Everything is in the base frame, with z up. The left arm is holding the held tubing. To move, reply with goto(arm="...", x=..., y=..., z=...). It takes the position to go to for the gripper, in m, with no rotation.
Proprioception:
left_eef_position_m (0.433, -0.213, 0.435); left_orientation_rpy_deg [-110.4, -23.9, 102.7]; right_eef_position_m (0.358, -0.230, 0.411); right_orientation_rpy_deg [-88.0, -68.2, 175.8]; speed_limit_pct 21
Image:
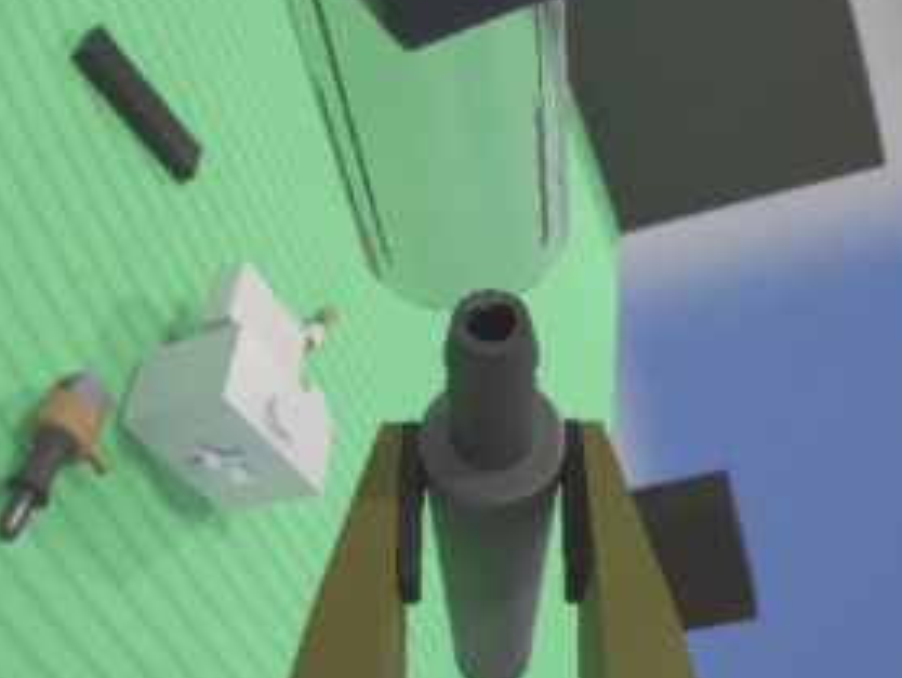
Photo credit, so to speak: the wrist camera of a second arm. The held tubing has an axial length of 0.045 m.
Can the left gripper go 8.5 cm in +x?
goto(arm="left", x=0.518, y=-0.213, z=0.435)
